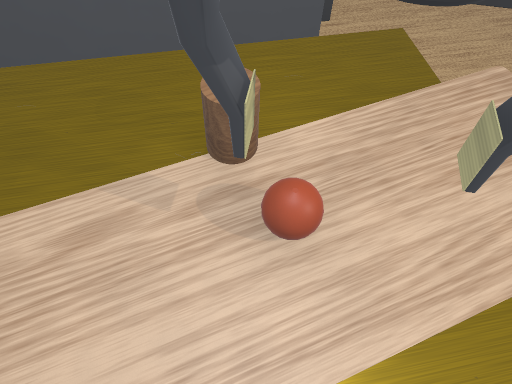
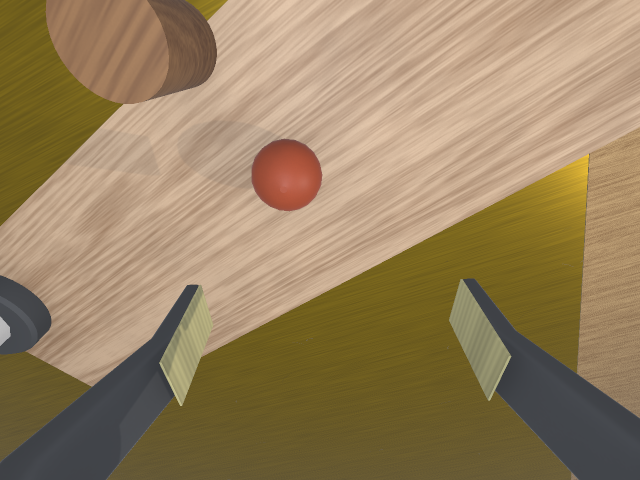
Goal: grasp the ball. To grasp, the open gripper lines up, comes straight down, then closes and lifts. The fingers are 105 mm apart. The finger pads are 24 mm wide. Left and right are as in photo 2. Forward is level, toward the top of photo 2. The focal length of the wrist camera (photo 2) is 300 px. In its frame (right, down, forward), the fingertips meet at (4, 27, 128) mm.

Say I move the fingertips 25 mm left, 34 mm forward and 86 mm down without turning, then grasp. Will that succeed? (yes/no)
yes

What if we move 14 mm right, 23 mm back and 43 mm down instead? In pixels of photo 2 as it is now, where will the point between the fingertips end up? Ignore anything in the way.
(350, 279)

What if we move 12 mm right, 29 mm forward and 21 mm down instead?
(357, 218)
